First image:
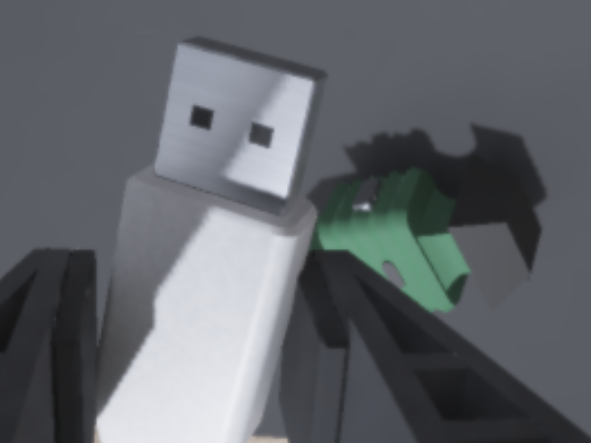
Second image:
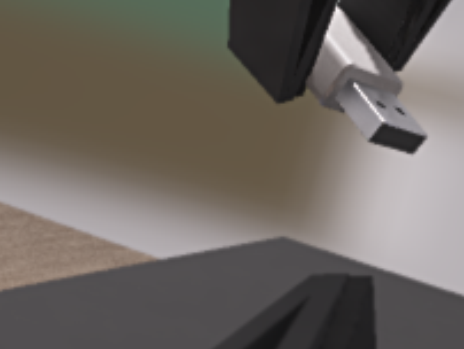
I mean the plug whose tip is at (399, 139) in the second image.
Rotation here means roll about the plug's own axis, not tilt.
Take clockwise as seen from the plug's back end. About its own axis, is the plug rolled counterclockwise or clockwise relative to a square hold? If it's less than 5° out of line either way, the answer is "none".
Counterclockwise
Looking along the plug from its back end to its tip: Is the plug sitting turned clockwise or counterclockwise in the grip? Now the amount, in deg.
24° counterclockwise
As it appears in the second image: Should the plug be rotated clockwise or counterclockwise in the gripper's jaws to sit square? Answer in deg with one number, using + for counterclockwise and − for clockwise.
+24
